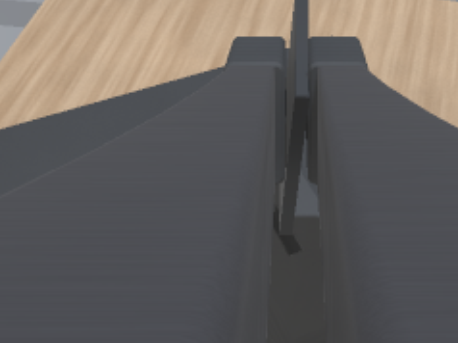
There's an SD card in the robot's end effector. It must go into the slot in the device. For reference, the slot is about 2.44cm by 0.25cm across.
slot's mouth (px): (267, 202)

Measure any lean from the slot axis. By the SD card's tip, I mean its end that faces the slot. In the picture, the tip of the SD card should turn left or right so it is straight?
right

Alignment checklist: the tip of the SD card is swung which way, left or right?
left

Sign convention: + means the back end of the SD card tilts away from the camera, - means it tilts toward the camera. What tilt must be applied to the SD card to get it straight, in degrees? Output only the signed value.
+3

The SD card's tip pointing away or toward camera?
away
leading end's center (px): (286, 177)

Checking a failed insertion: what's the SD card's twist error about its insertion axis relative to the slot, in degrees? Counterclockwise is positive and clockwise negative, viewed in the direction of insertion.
-26°
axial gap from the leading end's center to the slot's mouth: 13.1 mm
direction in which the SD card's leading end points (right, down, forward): [-0.08, 0.76, 0.64]
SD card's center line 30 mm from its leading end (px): (301, 48)

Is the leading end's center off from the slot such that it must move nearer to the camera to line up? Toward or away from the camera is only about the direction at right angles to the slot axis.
no

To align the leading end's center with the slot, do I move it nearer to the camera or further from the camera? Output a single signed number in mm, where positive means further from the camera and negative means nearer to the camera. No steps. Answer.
5.7
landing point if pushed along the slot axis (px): (284, 227)
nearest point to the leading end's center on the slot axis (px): (268, 152)
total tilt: 4 degrees
